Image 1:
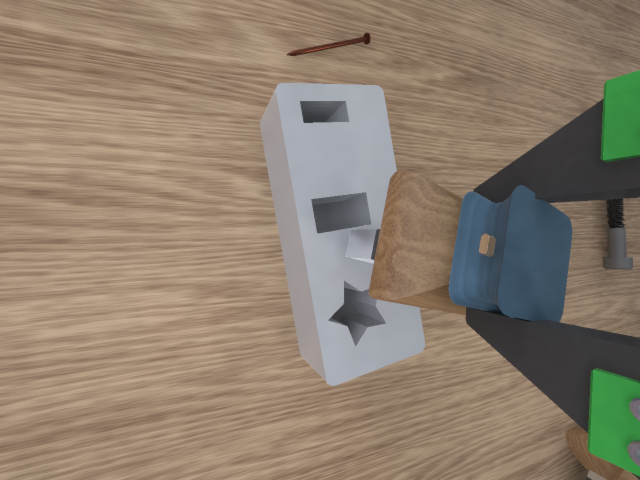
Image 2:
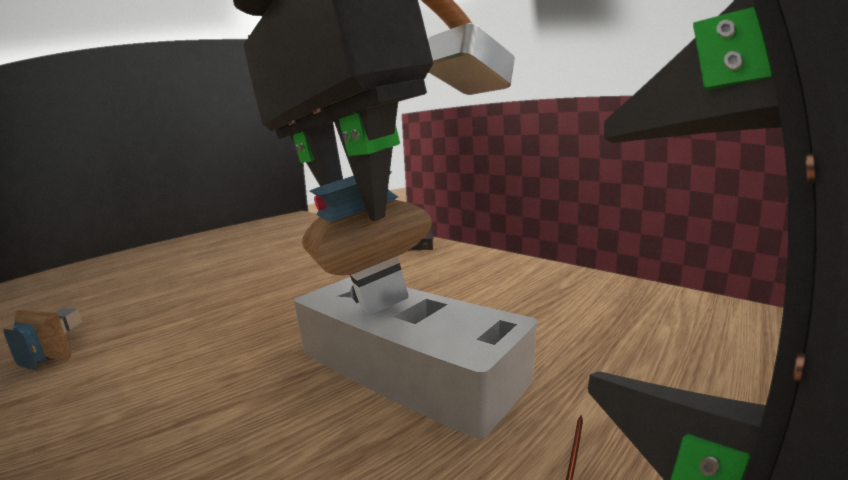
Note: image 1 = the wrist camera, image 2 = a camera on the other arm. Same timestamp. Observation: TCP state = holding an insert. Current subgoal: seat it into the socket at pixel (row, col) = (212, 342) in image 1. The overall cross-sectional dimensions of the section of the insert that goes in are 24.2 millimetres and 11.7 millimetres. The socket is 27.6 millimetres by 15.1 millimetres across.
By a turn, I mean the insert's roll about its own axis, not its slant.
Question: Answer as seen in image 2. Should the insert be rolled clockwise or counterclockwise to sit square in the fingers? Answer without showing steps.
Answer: counterclockwise
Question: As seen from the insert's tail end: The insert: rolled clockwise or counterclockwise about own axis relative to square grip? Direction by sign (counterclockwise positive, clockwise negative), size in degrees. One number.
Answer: -10
